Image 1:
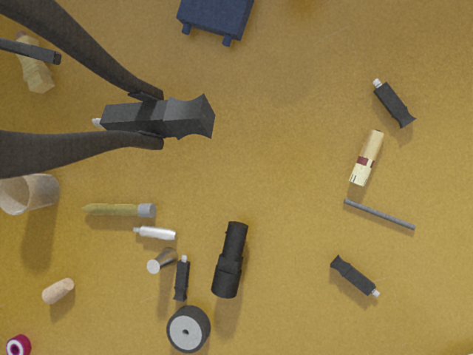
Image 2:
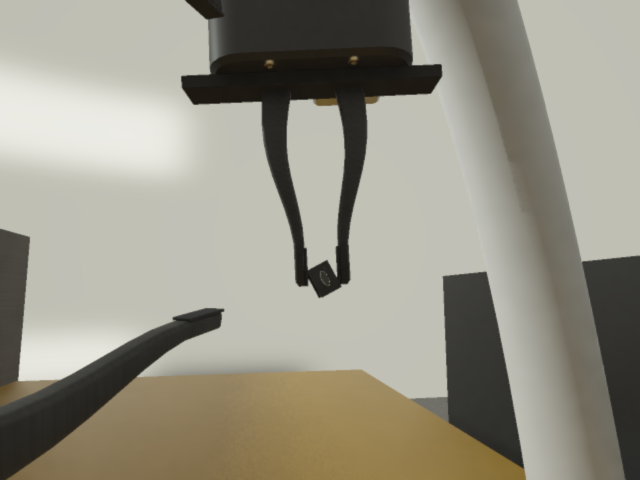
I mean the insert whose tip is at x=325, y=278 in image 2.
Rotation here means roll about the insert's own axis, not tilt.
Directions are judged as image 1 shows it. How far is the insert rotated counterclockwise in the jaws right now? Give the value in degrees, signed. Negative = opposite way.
-25
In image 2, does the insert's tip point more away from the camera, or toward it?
Toward
